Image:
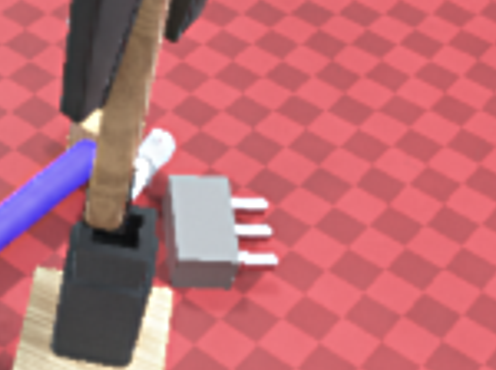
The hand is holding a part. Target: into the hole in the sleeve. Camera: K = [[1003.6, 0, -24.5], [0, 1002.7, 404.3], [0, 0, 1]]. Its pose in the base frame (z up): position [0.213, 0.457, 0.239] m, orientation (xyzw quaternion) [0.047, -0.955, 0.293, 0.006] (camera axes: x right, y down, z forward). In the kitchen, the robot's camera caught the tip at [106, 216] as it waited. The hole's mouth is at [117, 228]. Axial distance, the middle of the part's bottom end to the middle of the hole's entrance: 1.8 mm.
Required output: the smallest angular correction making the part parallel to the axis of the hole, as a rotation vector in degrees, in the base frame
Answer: [0, -1, 0]
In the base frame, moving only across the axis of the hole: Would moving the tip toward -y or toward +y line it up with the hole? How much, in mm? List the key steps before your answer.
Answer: Move to the right ≈ 2.8 mm, along [-0.99, 0.14, 0.00]
Move away from the viewer ≈ -1.0 mm, along [-0.14, -0.99, 0.00]
y: 2.8 × 0.14 + -1.0 × -0.99 = 1.4 mm
=> 1.4 mm +y
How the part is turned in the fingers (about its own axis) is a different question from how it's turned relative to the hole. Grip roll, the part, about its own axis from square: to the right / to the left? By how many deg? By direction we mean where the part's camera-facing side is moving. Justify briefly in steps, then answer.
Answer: Across its tip, its midline runs from [86, 212] to [126, 220]
Square in the fingers, that would run from [89, 206] to [123, 225]
So it's rolled about 23° to the right
=> 23 degrees right
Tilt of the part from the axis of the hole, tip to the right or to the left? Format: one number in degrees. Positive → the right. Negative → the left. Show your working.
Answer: Tip at [106, 216]
30 mm back along its center line: [127, 97]
If it were straight, that would be at [130, 98]
The difference has a component of 2.8 px to the left
At about 5.53 px/mm, that's 2.8 / 5.53 = 0.5 mm
Its rear end leans asin(0.5 / 30) = 1° that way, so its tip points to the right
=> 1
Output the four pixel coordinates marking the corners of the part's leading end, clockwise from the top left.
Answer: [90, 198], [129, 206], [122, 234], [82, 226]
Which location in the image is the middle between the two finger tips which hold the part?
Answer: [129, 67]
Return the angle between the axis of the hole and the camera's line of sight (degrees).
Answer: 45
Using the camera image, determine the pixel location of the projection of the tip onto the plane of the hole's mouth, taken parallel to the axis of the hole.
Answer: [104, 222]
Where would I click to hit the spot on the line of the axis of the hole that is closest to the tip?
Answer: [119, 222]
